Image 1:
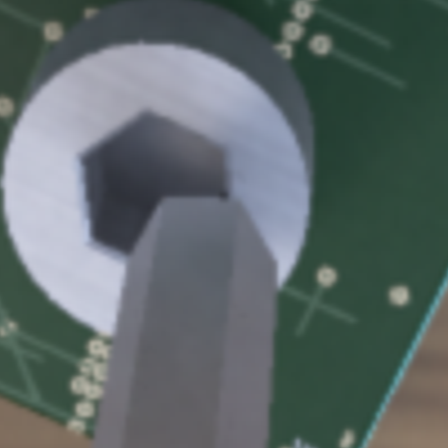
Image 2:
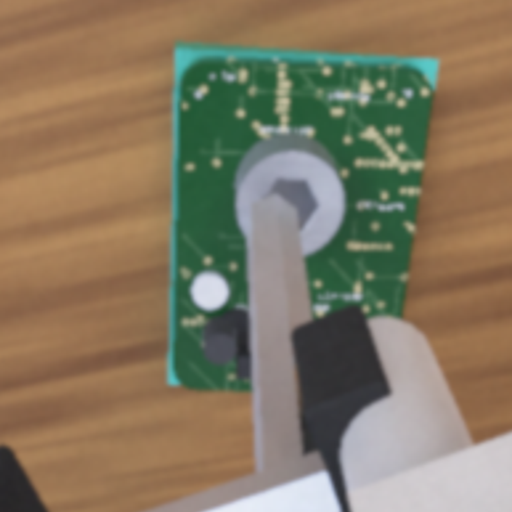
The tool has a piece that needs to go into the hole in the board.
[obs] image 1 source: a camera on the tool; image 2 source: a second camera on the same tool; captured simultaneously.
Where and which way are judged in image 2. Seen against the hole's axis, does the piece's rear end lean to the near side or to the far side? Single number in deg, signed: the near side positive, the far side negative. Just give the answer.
-1

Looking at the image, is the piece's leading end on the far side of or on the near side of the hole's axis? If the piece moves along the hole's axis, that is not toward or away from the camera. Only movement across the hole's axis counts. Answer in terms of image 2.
near side

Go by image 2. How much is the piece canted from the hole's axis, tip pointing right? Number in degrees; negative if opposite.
1

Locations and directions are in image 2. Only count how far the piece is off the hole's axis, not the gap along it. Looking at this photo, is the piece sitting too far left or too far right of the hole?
It's sitting too far left.
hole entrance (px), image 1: (156, 196)
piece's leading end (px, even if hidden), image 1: (203, 259)
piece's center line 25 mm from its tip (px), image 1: (181, 427)
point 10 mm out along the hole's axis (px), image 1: (142, 255)
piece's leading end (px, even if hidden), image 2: (271, 218)
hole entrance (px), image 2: (290, 206)
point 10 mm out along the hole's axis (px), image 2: (294, 228)
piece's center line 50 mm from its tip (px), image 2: (285, 375)
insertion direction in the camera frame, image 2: [0.00, -0.56, 0.83]
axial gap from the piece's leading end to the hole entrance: 6.1 mm
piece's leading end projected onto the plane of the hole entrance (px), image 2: (269, 204)
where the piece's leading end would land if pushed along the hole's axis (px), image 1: (209, 223)

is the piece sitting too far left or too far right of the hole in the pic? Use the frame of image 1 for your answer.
too far right

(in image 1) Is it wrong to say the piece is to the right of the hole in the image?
No
